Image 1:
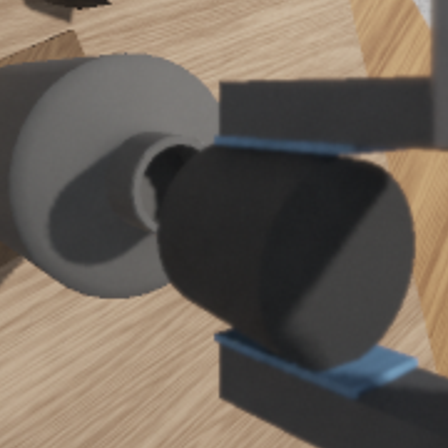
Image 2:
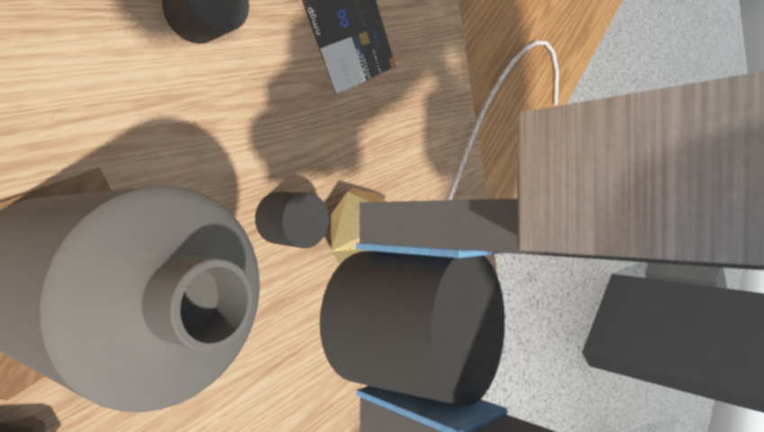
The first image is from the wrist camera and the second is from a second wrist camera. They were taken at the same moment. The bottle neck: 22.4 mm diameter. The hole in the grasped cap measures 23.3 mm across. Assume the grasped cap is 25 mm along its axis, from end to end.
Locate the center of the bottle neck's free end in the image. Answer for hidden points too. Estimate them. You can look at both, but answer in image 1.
(179,186)

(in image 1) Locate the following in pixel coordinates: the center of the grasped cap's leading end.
(232,222)

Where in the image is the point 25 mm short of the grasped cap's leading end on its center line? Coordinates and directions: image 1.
(342,263)

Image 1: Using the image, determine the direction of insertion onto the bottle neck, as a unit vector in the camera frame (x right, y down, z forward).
[-0.58, -0.02, 0.82]

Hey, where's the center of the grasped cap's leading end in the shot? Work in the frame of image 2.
(365,315)

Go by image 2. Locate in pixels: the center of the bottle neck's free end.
(216,304)

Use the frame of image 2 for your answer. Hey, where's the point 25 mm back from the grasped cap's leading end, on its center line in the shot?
(470,326)

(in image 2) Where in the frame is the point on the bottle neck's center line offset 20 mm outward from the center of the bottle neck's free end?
(268,314)

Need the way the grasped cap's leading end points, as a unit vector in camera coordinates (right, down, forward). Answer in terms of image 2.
[-0.78, 0.05, 0.62]

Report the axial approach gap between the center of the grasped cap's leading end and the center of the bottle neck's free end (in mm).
37.7 mm

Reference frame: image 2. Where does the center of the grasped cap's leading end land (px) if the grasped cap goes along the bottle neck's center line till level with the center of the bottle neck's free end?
(254,298)

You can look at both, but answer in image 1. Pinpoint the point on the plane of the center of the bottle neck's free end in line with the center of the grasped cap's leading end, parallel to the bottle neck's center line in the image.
(130,191)

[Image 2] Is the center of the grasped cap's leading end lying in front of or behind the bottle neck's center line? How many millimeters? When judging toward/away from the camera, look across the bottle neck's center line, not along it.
Behind, 10.9 mm

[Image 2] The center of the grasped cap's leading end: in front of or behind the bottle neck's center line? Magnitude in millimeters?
Behind, 10.9 mm

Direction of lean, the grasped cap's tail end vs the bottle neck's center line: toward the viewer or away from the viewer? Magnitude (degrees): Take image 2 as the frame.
Toward, 1°

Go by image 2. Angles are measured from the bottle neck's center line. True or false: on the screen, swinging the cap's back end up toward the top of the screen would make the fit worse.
True

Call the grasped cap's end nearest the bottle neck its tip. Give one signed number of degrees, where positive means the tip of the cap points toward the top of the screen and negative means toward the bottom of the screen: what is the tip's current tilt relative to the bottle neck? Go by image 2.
-2
